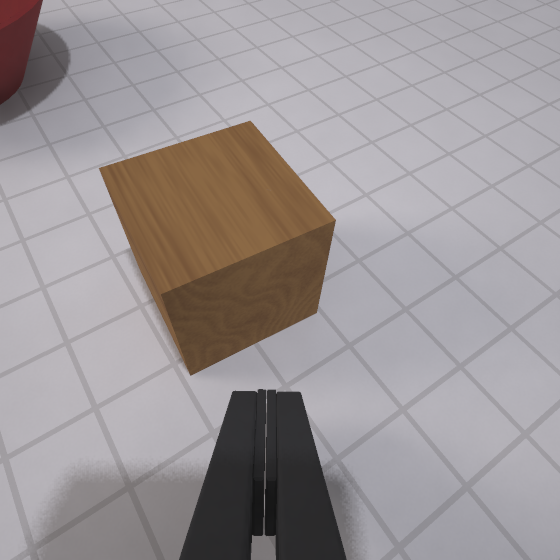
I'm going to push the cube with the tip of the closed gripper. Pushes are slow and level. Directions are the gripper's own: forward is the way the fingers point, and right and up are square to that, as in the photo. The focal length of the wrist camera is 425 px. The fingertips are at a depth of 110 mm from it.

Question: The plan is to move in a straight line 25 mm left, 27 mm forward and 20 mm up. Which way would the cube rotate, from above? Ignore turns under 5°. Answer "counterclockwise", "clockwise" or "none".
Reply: clockwise
